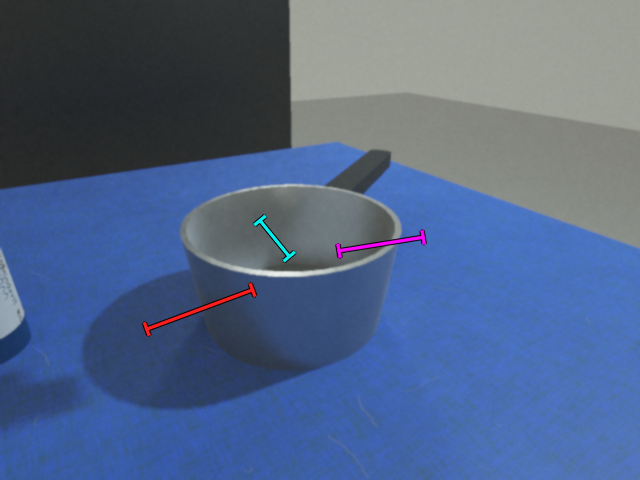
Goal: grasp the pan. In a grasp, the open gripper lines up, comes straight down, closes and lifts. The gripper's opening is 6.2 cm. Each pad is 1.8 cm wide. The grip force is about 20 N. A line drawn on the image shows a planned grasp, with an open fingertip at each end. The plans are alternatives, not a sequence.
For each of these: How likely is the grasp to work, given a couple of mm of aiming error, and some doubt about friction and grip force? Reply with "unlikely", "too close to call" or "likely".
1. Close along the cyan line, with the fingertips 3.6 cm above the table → likely
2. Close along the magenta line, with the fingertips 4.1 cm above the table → likely
